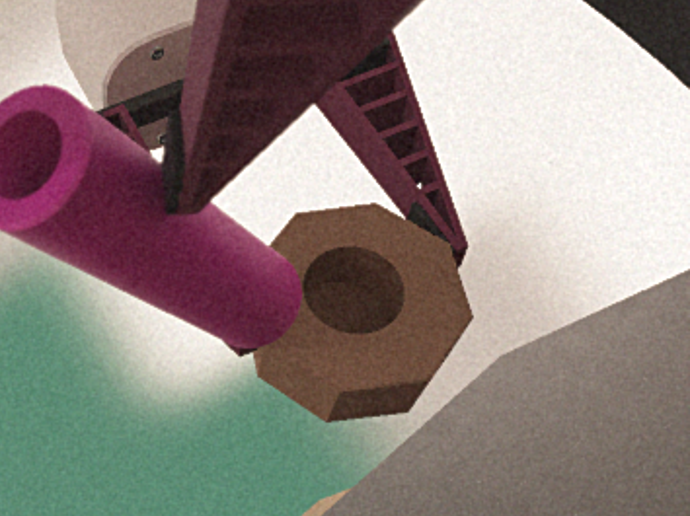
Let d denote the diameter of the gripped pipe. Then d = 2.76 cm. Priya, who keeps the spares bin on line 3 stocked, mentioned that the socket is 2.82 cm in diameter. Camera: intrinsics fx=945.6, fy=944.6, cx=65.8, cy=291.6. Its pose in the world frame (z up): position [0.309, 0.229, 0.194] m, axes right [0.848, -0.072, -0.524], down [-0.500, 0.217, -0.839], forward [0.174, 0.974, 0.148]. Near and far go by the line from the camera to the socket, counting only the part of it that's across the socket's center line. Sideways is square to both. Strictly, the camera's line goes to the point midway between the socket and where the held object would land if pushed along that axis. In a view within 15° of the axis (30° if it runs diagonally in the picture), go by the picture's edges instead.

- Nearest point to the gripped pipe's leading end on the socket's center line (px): [362, 265]
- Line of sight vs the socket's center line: 30 degrees
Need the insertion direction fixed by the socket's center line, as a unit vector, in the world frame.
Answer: [0.00, 0.95, -0.30]
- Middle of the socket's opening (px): [353, 289]
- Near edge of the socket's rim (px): [342, 331]
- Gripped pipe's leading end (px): [251, 298]
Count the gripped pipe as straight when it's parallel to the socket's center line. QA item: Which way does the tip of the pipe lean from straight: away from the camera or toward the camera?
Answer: The tip leans 19° away from the camera.
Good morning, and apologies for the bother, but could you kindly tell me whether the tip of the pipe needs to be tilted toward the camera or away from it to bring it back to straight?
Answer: Toward
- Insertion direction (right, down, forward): [0.09, 0.46, 0.88]
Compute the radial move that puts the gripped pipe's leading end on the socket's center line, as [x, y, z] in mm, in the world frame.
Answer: [30.4, -2.6, -8.2]
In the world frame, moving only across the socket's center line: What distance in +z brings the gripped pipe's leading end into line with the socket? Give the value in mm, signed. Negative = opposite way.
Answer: -8
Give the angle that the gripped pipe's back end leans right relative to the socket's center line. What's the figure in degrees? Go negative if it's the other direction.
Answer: -22
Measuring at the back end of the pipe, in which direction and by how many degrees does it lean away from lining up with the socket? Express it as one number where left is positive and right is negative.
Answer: +22°
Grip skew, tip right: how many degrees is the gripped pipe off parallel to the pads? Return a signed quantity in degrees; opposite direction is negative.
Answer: +31
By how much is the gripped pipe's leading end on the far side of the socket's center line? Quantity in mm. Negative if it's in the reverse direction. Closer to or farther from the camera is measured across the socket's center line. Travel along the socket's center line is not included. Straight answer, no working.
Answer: -19
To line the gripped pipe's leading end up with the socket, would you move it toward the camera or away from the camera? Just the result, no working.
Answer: Away
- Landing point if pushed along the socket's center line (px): [247, 320]
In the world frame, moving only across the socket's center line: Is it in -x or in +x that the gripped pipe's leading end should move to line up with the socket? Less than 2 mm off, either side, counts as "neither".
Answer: +x
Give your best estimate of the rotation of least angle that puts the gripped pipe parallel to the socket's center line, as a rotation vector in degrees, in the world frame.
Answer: [6, 9, 27]
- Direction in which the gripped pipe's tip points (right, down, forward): [0.54, 0.24, 0.81]
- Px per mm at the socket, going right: 3.7
